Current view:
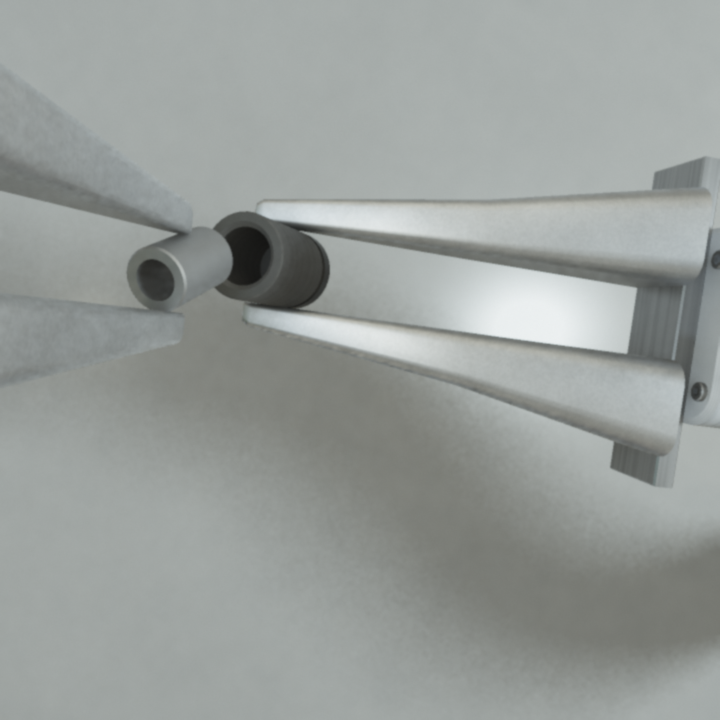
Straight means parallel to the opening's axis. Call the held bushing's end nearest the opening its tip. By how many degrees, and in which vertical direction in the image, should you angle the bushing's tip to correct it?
20° down

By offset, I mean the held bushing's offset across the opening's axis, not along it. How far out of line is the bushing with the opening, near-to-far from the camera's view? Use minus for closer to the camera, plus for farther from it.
+1.1 mm

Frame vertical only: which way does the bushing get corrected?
Toward the top

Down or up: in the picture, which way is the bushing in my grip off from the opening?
down
